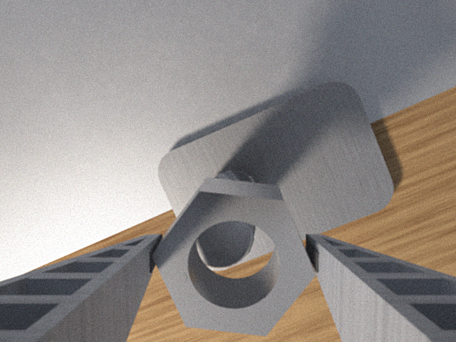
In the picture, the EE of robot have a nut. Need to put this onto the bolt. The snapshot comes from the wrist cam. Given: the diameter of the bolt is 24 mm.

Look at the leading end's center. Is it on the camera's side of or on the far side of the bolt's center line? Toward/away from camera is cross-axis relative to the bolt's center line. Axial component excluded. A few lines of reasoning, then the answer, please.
Leading end at (235,240), bolt at (217,235)
Gap along the axis ≈ 4.5 mm
Pushed straight on, it lands at (236,236)
Its miss has a component of 5.9 px towards the camera
Scale that way ≈ 2.92 px/mm
Offset = 5.9 / 2.92 = 2.0 mm
So: camera's side
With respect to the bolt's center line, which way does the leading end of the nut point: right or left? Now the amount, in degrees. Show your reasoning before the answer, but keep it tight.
Leading end at (235,240)
20 mm back along its center line: (233,264)
If it were straight, that would be at (228,266)
The difference has a component of 4.2 px right
At about 3.72 px/mm, that's 4.2 / 3.72 = 1.1 mm
Its back end leans asin(1.1 / 20) = 3° that way, so its leading end points left
So: 3 degrees left
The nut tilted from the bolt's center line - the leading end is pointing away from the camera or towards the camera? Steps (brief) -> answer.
Leading end at (235,240)
20 mm back along its center line: (233,264)
If it were straight, that would be at (228,266)
The difference has a component of 2.8 px towards the camera
At about 3.49 px/mm, that's 2.8 / 3.49 = 0.8 mm
Its back end leans asin(0.8 / 20) = 2° that way, so its leading end points away from the camera
So: away
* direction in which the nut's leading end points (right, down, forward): [0.03, -0.15, 0.99]
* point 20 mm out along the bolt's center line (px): (208,259)
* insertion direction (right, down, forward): [0.09, -0.17, 0.98]
